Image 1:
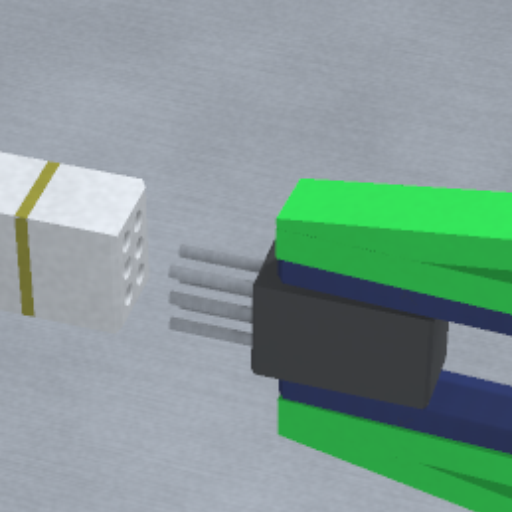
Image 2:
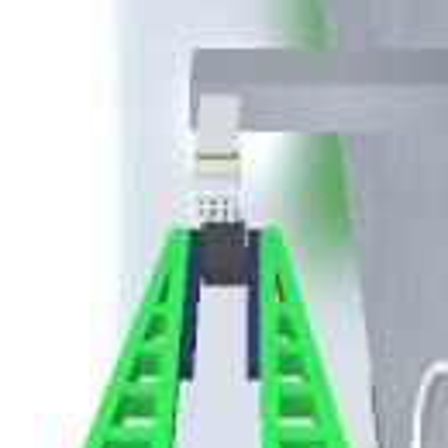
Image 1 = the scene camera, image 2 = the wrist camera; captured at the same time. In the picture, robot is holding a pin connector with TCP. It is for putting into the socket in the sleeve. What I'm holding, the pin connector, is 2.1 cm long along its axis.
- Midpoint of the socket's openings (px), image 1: (133, 257)
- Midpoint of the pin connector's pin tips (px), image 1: (175, 286)
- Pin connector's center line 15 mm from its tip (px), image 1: (367, 325)
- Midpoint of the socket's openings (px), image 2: (214, 207)
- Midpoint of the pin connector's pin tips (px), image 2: (224, 215)
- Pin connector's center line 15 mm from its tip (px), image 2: (224, 257)
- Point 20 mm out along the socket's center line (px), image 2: (210, 265)
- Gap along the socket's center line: 3 mm
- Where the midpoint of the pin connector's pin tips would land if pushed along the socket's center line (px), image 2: (225, 206)
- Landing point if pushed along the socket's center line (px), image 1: (135, 278)
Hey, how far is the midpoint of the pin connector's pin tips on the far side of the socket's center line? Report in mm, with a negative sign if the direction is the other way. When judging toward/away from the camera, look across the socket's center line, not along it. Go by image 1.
+2
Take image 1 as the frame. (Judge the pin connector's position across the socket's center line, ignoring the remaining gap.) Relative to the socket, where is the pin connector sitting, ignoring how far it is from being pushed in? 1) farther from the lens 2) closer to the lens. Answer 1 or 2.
1
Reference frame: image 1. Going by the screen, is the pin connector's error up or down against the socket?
The error is down on the screen.
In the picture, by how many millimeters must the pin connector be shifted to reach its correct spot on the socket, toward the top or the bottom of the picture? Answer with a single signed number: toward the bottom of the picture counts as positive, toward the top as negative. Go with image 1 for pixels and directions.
-2 mm
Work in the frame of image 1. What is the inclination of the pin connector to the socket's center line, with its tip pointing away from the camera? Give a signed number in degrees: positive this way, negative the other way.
-2
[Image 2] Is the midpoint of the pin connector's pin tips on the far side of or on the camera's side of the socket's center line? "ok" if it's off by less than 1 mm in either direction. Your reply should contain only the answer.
ok
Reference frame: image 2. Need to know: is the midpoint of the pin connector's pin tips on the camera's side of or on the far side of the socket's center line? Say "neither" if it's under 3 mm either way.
neither
